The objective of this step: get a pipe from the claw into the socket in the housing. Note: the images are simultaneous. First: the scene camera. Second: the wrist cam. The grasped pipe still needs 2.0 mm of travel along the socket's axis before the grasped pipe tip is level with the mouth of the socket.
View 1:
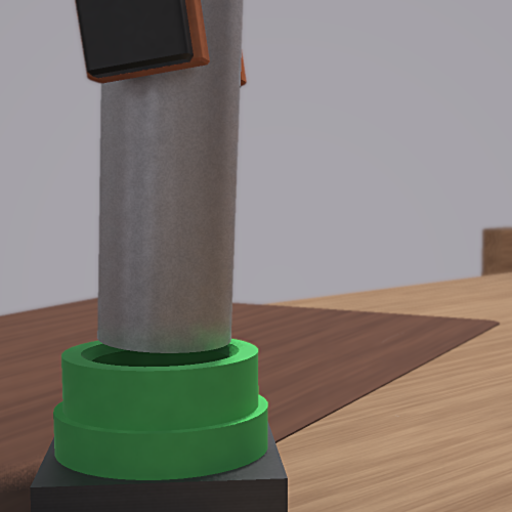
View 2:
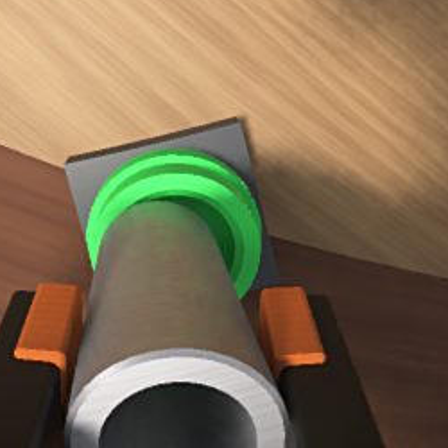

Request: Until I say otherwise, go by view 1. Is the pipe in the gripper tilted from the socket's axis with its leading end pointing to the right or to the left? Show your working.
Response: Leading end at (164, 338)
50 mm back along its center line: (170, 102)
If it were straight, that would be at (160, 102)
The difference has a component of 10.5 px to the right
At about 4.82 px/mm, that's 10.5 / 4.82 = 2.2 mm
Its tail end leans asin(2.2 / 50) = 3° that way, so its leading end points to the left
Answer: Left

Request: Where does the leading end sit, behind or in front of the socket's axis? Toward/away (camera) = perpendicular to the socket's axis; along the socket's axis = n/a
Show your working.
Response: View 1: leading end at (164, 338), socket at (160, 351)
View 2: leading end at (157, 257), socket at (175, 253)
Let g be the gap along the axis, d the offset away from view 1's camera, and s the offset to the right in view 1
s ≈ 0.9 mm
In view 1 it looks 2.8 mm out along the axis: 0.98 g + 0.18 d = 2.8
In view 2 it looks -4.4 mm across the axis (right is positive): -0.98 d - 0.2 s = -4.4
Solving: g = 2.1 mm, d = 4.3 mm
Answer: Behind

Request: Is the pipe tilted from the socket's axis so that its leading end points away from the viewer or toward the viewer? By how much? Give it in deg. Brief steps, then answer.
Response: If it were straight, the pipe would be seen about 80° from end-on
It's seen about 78° from end-on
Its tail end leans 80 - 78 = 2° toward the viewer, so its leading end points away from the viewer
Answer: Away, 2°
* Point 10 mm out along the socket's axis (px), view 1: (159, 304)
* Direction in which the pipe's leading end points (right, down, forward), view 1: [-0.04, 0.99, 0.16]
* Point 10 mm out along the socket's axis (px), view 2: (176, 267)
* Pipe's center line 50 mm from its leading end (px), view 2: (166, 337)
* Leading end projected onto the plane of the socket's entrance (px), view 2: (157, 254)
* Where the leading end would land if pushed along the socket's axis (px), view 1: (164, 347)
